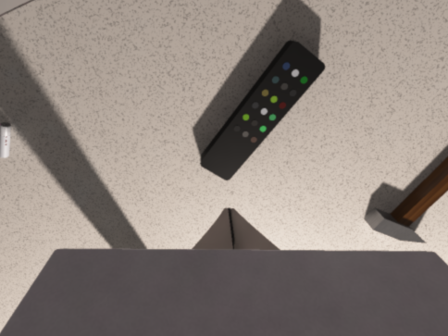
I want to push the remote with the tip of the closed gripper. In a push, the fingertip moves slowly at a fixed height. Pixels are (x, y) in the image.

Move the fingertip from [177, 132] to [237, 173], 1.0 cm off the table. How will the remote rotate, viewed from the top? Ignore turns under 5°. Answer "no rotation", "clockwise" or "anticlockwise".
anticlockwise
